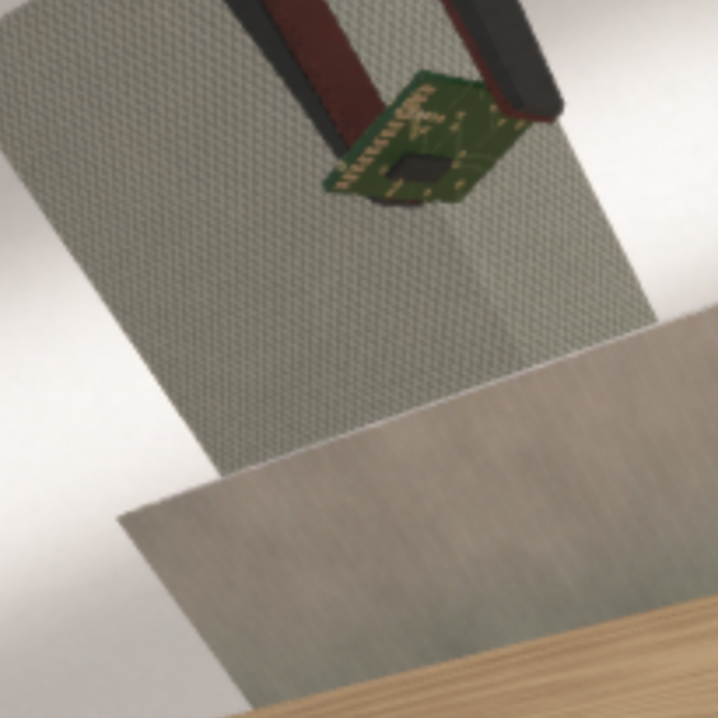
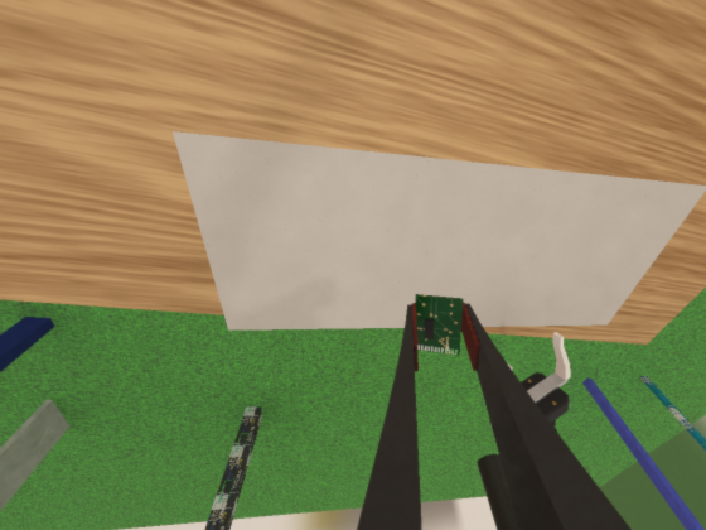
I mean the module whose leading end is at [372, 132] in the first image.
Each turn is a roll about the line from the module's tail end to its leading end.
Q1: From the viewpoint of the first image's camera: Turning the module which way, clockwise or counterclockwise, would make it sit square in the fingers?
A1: clockwise

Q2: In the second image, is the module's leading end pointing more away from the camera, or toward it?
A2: away

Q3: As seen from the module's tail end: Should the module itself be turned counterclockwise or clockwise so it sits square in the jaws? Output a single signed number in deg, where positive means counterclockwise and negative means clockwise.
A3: 11
